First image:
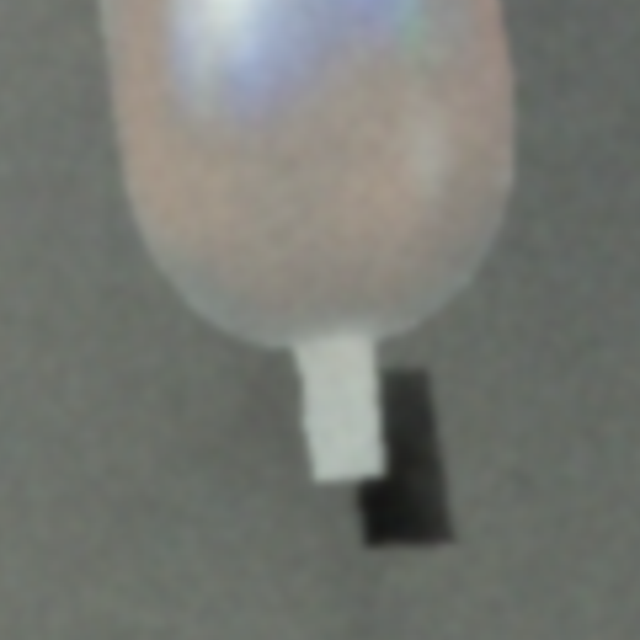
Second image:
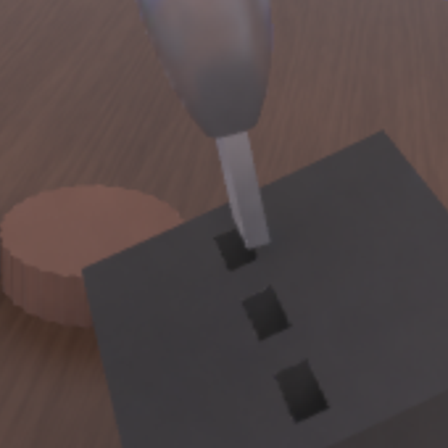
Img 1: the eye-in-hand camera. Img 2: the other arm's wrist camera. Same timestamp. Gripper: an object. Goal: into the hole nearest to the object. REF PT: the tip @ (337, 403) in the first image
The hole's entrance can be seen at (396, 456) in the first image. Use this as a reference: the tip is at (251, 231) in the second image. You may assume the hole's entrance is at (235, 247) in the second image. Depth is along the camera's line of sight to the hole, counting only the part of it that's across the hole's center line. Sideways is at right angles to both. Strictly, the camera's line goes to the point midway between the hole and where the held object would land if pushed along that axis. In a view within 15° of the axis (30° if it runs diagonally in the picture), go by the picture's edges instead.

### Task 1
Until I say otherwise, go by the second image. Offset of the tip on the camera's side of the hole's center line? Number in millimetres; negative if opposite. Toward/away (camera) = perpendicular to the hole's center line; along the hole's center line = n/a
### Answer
+2.0
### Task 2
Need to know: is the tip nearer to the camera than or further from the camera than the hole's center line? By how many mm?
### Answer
Nearer, 2.0 mm
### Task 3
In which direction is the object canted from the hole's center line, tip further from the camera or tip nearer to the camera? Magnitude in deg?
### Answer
0 deg
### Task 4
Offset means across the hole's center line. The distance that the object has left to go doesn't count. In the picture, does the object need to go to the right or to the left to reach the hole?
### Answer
It needs to go to the left.
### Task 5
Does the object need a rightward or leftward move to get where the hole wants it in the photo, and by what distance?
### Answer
Leftward, 3.1 mm
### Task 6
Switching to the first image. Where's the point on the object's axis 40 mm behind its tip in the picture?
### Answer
(301, 39)
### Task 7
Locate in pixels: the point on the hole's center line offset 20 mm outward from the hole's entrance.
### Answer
(464, 290)
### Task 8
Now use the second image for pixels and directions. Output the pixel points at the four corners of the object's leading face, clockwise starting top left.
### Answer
(234, 220), (255, 214), (269, 243), (248, 249)
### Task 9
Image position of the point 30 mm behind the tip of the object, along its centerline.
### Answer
(210, 42)
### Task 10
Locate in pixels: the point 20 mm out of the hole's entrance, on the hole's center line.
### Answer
(184, 136)
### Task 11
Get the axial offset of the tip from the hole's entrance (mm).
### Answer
2.7 mm
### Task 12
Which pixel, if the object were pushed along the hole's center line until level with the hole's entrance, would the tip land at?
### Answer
(258, 245)
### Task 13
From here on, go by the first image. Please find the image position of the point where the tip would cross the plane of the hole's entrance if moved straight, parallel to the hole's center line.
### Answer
(330, 423)
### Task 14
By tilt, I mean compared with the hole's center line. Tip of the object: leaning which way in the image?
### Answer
Right
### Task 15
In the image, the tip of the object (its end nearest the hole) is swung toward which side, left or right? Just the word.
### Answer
right
